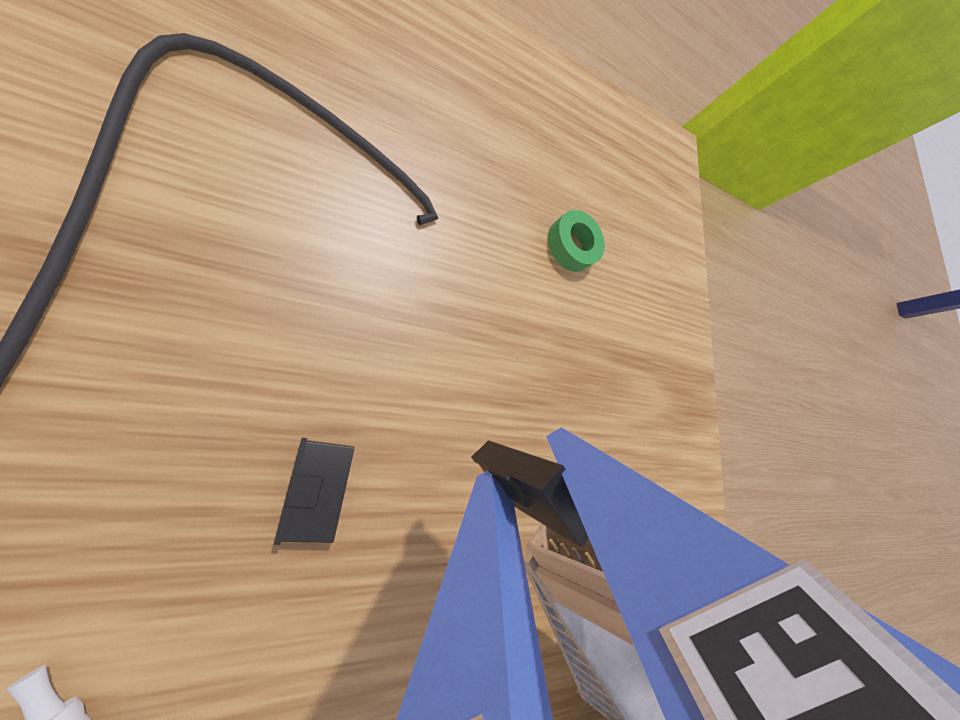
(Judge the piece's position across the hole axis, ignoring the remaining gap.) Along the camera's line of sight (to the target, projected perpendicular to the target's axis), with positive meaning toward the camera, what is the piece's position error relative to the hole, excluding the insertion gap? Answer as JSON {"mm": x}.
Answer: {"mm": -5.1}
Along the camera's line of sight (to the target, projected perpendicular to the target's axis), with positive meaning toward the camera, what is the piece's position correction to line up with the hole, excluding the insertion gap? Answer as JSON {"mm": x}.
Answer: {"mm": 5.1}
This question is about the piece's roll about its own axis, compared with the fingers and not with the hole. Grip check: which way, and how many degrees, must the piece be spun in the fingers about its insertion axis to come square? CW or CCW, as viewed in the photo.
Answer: CW 31°
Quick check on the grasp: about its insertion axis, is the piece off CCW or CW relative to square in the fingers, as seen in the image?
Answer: CCW
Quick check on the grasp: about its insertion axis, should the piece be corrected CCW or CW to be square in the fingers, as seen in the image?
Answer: CW
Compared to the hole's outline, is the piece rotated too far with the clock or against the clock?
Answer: with
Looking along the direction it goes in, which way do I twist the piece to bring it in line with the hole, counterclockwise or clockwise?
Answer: Twist it 10° counterclockwise.
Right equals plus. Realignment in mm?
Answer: 3.1 mm
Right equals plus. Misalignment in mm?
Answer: -3.1 mm
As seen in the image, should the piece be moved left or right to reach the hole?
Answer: Right
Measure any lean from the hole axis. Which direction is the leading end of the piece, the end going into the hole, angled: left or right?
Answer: right
